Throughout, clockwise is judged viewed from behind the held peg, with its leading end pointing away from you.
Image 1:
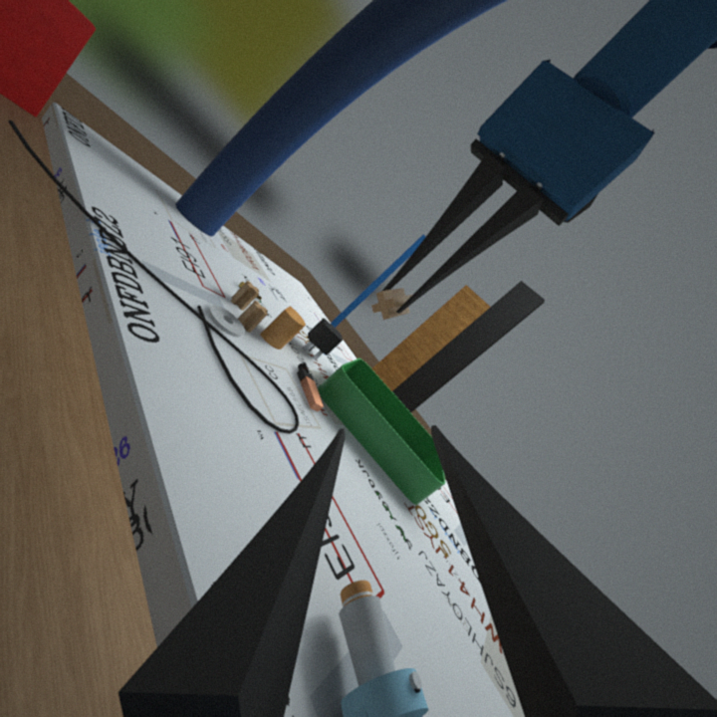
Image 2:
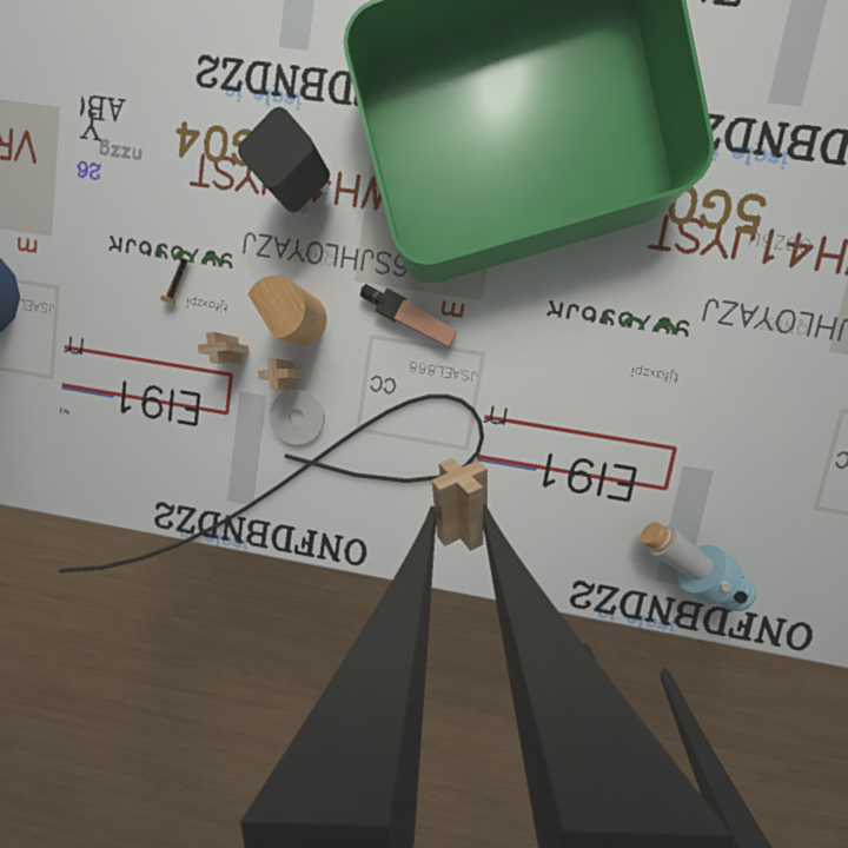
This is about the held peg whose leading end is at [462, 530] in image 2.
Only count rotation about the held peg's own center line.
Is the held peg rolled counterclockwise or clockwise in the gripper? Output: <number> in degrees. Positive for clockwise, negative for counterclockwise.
-30

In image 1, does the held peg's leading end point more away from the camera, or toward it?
toward
